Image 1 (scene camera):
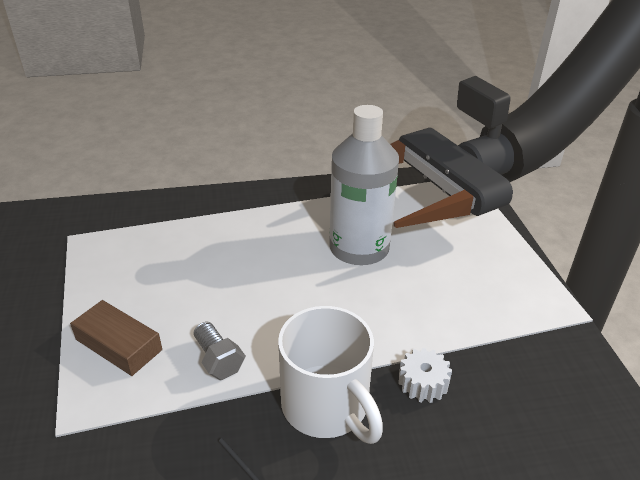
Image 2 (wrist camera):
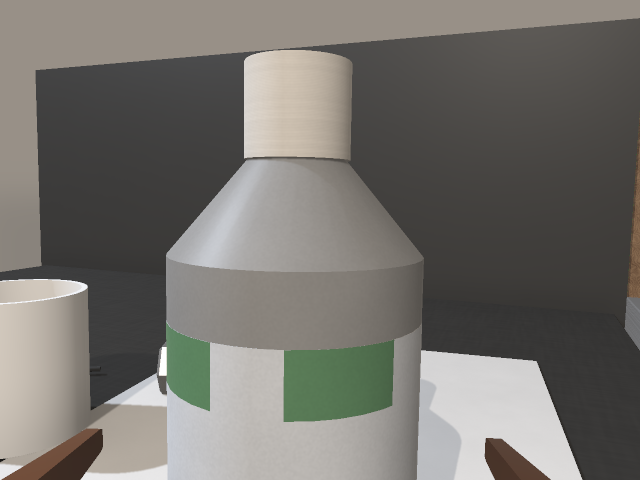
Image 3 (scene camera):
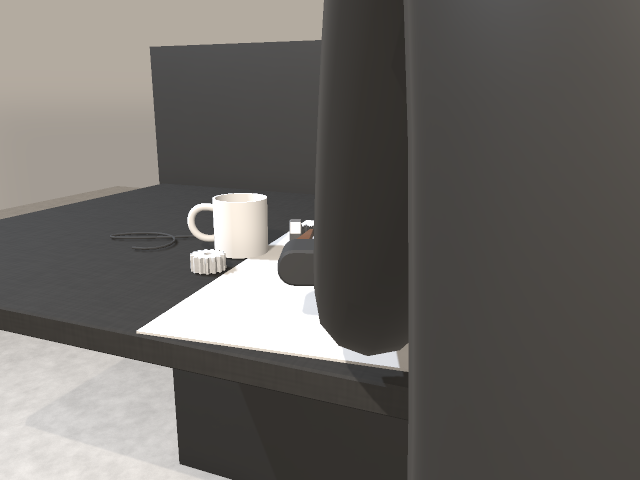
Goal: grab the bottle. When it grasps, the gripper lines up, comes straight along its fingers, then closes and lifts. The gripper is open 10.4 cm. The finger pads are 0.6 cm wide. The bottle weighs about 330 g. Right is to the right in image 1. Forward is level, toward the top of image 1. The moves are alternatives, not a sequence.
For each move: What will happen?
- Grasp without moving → It's held firmly, and lifts cleanly.
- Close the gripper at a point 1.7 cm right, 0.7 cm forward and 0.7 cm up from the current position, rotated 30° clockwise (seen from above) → It slips out as the fingers close.
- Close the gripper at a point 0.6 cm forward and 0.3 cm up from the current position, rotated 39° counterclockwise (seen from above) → It's held firmly, and lifts cleanly.
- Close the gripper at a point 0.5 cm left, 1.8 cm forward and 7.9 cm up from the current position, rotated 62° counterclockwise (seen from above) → The fingers miss it, and close on air.
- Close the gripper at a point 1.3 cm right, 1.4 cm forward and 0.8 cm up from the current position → It slips out as the fingers close.
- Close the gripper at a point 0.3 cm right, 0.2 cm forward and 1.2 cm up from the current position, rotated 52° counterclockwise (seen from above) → It's held firmly, and lifts cleanly.
